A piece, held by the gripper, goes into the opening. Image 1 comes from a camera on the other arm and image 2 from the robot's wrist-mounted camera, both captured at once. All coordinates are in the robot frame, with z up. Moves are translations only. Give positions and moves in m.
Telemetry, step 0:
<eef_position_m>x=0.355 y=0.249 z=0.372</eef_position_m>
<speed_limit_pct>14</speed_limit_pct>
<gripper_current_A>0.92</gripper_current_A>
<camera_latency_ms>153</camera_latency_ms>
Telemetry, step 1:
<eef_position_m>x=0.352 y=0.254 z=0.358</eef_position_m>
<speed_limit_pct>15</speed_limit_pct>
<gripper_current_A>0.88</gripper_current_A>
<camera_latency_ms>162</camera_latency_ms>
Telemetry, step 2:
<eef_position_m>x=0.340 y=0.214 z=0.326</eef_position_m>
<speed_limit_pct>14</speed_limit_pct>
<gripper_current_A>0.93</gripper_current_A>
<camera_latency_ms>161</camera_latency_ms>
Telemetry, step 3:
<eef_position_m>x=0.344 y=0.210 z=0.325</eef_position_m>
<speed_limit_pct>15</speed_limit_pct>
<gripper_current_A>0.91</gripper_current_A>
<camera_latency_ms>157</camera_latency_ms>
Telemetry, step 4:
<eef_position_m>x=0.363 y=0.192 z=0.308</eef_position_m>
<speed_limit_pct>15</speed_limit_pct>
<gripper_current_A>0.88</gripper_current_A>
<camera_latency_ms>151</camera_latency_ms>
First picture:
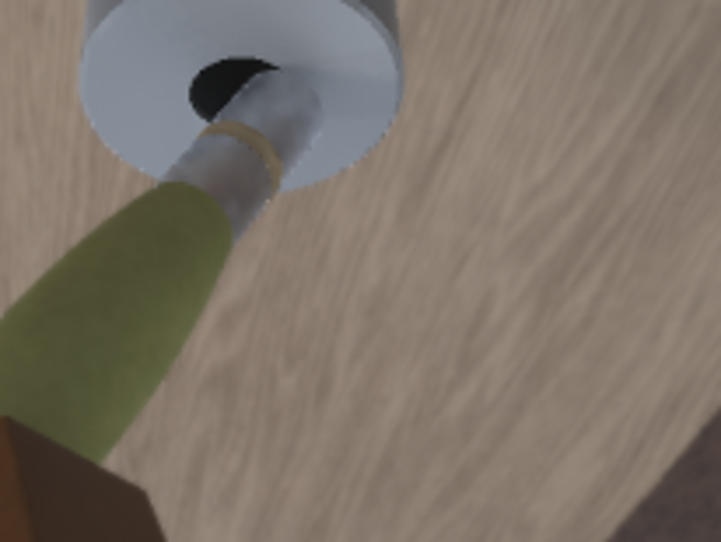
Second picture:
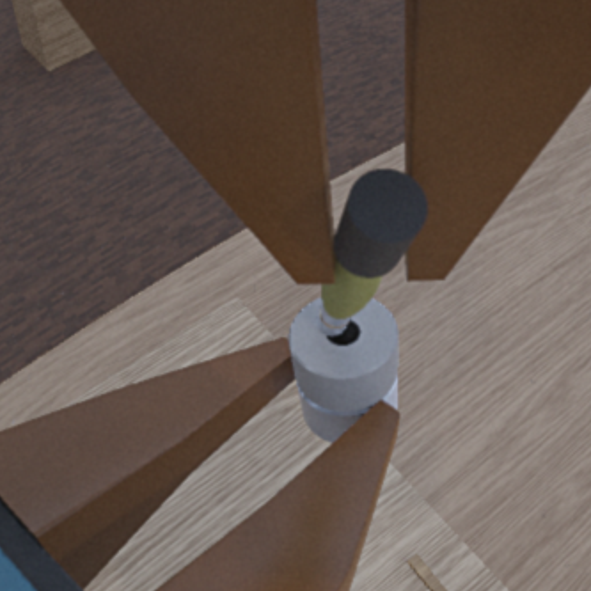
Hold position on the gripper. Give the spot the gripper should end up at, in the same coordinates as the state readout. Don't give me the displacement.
x=0.363 y=0.192 z=0.308
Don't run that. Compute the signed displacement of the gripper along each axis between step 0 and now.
x=0.008 y=-0.057 z=-0.064
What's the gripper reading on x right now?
0.363
